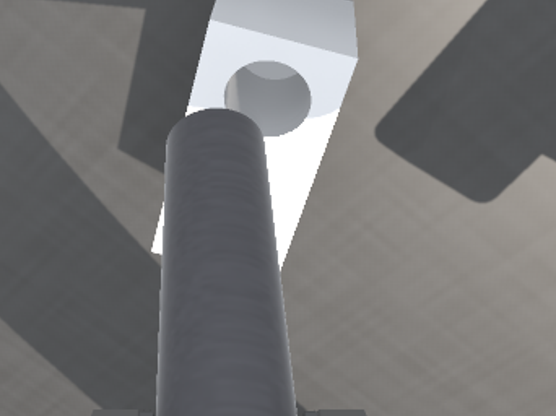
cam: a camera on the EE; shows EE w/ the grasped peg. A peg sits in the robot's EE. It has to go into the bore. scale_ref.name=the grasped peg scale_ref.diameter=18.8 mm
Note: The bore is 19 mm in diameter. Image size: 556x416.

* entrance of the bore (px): x=267, y=99
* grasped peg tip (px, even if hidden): x=215, y=141
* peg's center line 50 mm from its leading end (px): x=224, y=361
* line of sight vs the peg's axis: 39°
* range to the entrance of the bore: 17.5 cm
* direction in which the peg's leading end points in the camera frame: [0.00, -0.60, 0.80]
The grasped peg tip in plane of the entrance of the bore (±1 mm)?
no
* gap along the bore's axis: 23.6 mm
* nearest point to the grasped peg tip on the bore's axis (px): x=259, y=157
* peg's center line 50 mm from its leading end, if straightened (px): x=172, y=328
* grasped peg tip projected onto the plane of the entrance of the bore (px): x=228, y=84
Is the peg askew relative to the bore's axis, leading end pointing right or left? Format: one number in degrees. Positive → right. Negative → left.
-9
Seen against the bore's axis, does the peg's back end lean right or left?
right
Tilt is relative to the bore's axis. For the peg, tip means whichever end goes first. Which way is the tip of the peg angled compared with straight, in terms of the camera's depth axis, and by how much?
Toward the camera, 6°
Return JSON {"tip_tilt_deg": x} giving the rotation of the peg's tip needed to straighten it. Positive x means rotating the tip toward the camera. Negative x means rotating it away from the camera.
{"tip_tilt_deg": -6}
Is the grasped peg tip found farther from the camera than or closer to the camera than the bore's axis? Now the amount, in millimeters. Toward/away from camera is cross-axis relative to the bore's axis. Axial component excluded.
closer, 1.9 mm
